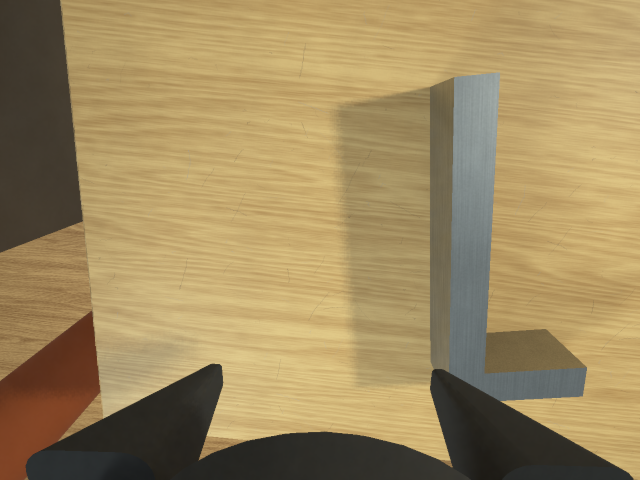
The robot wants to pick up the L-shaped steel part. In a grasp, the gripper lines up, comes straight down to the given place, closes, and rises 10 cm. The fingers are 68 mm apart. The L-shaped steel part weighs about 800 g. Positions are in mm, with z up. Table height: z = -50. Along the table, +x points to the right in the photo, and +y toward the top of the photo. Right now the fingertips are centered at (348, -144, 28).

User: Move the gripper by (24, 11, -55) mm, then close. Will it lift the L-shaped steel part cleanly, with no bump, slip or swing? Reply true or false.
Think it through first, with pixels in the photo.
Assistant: Open fingertips: (306, 278) and (454, 281)
Their height above the table: 23 mm
Way in: a finger hits the L-shaped steel part at (463, 282).
Answer: false
